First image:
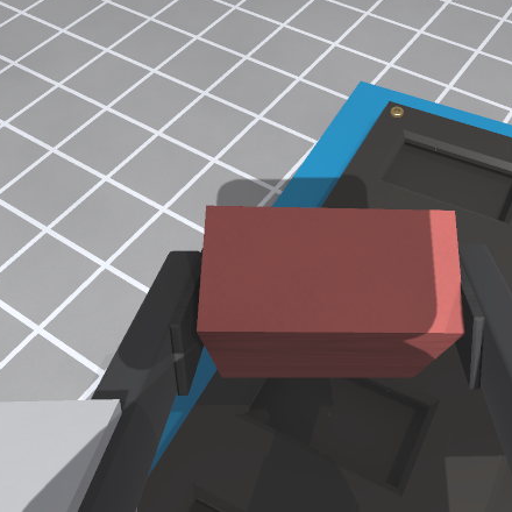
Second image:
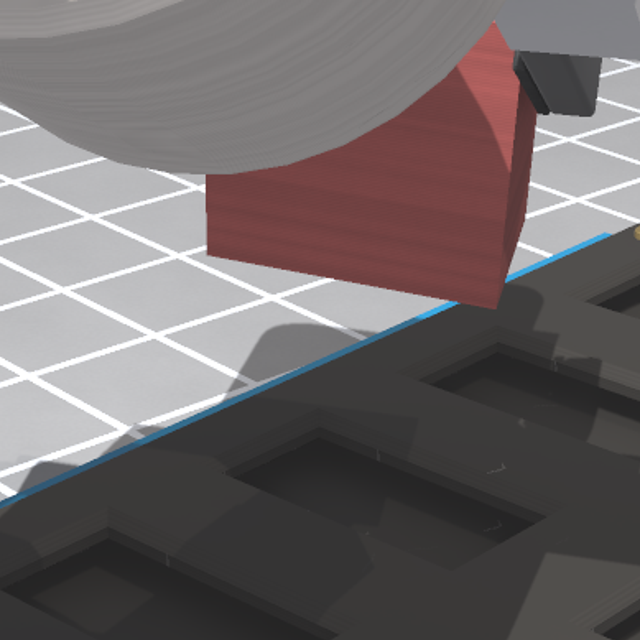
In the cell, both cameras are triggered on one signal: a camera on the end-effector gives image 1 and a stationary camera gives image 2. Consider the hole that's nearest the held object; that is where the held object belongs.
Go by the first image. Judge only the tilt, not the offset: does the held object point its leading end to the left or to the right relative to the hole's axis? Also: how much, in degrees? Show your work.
Leading end at (318, 330)
30 mm back along its center line: (326, 295)
If it were straight, that would be at (313, 252)
The difference has a component of 11.3 px to the right
At about 5.25 px/mm, that's 11.3 / 5.25 = 2.2 mm
Its upper end leans asin(2.2 / 30) = 4° that way, so its leading end points to the left
So: left, 4°

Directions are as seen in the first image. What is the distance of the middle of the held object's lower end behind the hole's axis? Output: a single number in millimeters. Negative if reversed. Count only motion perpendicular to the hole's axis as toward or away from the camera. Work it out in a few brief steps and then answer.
The first image: leading end at (318, 330), hole at (337, 406)
The second image: leading end at (367, 237), hole at (380, 483)
Let g be the gap along the axis, d the offset away from the first image's camera, and s the offset to the right in the first image
s ≈ -3.6 mm
In the first image it looks 16.9 mm out along the axis: 0.4 g + 0.92 d + 0.02 s = 16.9
In the second image it looks 35.7 mm out along the axis: 0.89 g + 0.45 d - 0.08 s = 35.7
Solving: g = 39.0 mm, d = 1.5 mm
So: 1.5

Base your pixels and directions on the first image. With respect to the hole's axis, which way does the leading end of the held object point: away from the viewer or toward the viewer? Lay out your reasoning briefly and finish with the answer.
If it were straight, the held object would be seen about 30° from end-on
It's seen about 13° from end-on
Its upper end leans 30 - 13 = 17° toward the viewer, so its leading end points away from the viewer
So: away

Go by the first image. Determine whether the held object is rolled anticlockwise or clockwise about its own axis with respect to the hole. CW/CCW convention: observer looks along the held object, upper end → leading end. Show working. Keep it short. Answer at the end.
Across its leading end, its midline runs from (224, 329) to (410, 330)
Matched to the hole, that would run from (237, 288) to (402, 372)
So it's rolled about 27° anticlockwise
So: anticlockwise
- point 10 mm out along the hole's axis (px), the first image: (336, 391)
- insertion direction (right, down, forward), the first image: [0.01, 0.65, 0.76]
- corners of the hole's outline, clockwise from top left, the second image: (217, 463), (319, 415), (549, 505), (449, 561)
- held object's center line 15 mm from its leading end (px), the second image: (371, 154)
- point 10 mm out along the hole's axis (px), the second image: (382, 424)
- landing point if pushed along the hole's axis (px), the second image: (359, 476)
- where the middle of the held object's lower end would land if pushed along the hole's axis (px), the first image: (323, 401)

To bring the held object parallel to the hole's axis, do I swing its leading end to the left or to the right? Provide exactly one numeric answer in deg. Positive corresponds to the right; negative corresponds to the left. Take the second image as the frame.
1

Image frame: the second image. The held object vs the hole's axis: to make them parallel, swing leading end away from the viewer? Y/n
no

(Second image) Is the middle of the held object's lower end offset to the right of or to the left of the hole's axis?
left

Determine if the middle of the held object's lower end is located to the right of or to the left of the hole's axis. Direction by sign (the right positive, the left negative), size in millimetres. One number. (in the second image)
-3.2
